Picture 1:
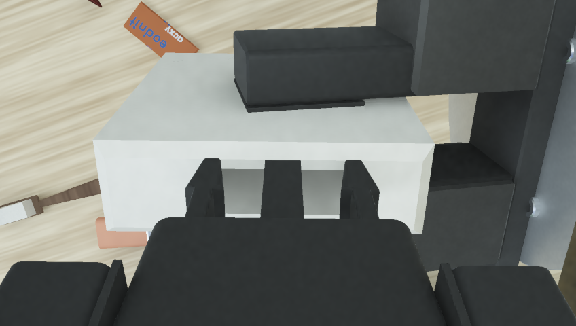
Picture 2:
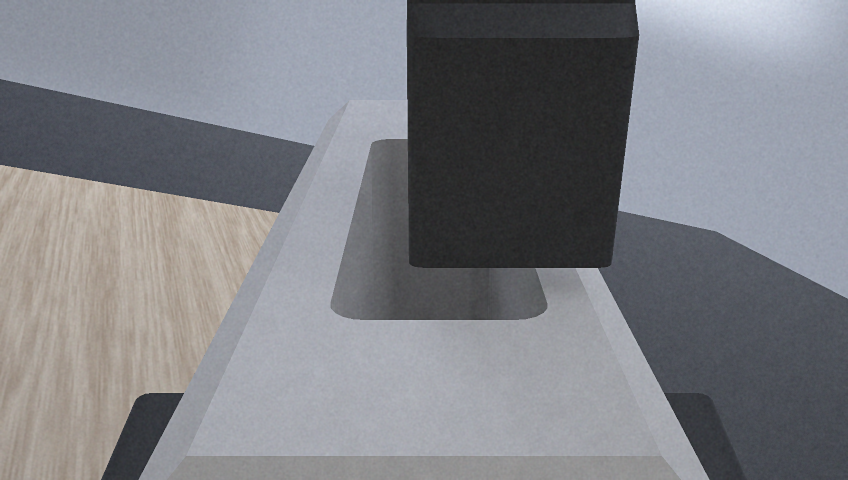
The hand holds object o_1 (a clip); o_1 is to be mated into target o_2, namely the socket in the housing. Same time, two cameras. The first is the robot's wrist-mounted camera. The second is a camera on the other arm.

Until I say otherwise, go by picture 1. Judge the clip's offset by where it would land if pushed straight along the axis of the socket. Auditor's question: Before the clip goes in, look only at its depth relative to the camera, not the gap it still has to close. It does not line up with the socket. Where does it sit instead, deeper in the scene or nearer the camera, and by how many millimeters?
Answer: Nearer the camera, 2.6 mm
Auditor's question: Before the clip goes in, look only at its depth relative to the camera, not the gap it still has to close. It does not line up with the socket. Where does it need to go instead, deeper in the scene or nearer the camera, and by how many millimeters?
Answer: Deeper in the scene, 2.6 mm
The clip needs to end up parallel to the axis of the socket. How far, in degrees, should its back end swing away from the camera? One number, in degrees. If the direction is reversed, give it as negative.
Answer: 0
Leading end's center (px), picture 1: (282, 181)
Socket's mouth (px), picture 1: (282, 192)
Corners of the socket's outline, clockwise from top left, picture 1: (195, 168), (370, 170), (366, 215), (198, 213)
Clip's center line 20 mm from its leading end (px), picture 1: (281, 258)
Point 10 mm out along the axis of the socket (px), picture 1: (282, 226)
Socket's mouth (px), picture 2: (434, 201)
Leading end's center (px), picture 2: (487, 176)
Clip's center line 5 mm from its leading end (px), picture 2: (490, 76)
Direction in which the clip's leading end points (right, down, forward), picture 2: [0.00, 0.93, 0.36]
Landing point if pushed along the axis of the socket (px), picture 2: (486, 200)
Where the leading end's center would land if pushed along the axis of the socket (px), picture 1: (282, 177)
